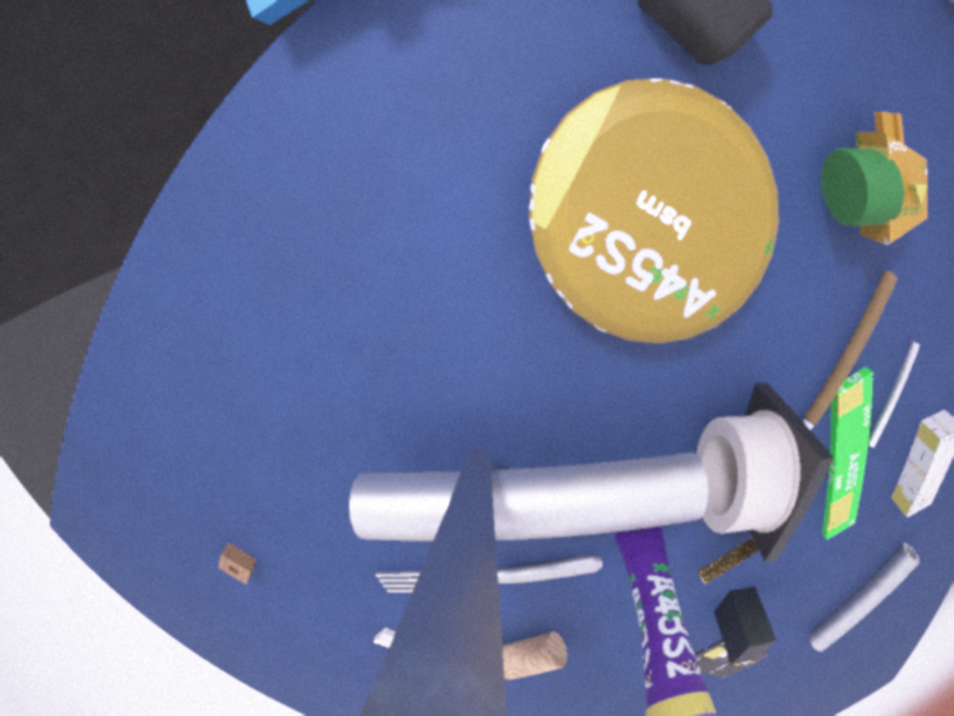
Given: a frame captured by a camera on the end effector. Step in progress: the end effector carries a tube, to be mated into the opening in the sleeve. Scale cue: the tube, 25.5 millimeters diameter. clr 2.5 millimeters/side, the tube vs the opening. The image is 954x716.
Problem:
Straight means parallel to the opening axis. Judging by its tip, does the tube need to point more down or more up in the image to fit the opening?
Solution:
down
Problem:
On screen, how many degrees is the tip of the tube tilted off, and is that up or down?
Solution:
4.2°, up
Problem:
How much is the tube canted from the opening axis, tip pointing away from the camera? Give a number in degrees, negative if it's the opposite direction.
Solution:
-2.3
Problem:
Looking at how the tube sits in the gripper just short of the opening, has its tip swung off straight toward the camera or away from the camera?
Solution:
Its tip has swung 2.3° toward the camera.
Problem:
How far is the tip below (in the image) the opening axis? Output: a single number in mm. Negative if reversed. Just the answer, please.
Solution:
3.4
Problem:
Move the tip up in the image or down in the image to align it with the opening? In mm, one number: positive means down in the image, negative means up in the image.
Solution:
-3.4
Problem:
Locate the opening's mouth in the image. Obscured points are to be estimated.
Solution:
(718, 475)
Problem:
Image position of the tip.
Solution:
(693, 486)
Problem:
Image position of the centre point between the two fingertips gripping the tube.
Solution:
(480, 483)
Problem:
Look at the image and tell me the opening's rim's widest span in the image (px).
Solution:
80 px
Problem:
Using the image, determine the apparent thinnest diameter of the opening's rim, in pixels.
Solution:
37 px
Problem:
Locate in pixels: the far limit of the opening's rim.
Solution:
(701, 477)
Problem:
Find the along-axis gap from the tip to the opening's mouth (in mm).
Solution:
9.7 mm
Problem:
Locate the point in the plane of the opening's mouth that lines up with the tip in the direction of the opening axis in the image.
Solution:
(715, 484)
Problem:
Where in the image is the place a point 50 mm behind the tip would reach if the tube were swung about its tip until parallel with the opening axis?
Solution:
(564, 491)
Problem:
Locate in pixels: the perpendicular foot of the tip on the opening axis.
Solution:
(695, 477)
